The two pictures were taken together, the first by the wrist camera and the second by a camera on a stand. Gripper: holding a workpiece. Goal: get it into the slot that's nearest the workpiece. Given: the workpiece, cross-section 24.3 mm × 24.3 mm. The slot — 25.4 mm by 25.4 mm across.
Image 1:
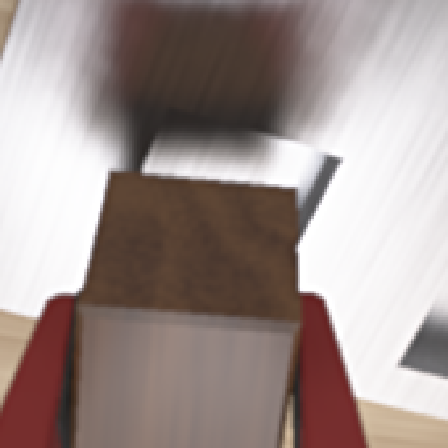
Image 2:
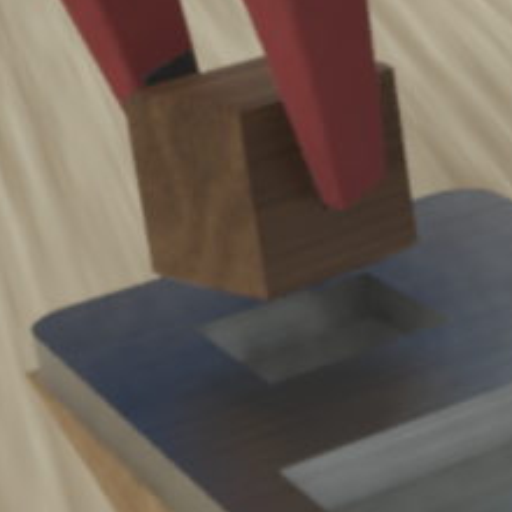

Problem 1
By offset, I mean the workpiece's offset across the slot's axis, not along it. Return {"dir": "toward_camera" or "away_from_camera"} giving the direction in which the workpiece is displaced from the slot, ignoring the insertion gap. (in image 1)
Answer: {"dir": "away_from_camera"}
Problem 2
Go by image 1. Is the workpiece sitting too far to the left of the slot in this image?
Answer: Yes
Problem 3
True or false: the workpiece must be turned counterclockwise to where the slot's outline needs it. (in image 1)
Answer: False
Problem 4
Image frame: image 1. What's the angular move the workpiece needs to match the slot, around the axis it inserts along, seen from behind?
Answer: 14.7 degrees clockwise
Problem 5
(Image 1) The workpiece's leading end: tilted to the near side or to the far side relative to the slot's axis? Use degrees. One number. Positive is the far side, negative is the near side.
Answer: 2.9
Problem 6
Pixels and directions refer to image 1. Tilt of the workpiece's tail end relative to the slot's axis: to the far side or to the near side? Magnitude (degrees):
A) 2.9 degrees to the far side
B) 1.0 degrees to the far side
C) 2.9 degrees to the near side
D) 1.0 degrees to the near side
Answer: C
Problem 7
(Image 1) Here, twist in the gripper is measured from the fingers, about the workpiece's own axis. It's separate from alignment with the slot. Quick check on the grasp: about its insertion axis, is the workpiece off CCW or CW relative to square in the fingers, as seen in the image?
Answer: CW
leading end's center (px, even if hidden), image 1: (196, 249)
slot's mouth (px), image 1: (226, 202)
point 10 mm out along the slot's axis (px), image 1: (225, 255)
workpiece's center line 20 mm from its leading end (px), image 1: (184, 370)
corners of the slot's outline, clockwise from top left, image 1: (169, 106), (344, 157), (278, 288), (112, 244)
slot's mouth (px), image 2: (321, 324)
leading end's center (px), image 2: (286, 263)
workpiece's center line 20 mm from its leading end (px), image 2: (262, 112)
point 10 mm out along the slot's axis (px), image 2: (308, 251)
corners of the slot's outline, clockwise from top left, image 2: (193, 327), (366, 271), (453, 320), (270, 383)
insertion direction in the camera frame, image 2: [0.13, 0.95, 0.28]
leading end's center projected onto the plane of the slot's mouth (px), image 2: (296, 321)
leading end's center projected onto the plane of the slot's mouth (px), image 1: (198, 206)
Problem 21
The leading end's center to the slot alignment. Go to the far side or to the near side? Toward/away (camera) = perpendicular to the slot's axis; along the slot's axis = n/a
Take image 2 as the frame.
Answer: near side
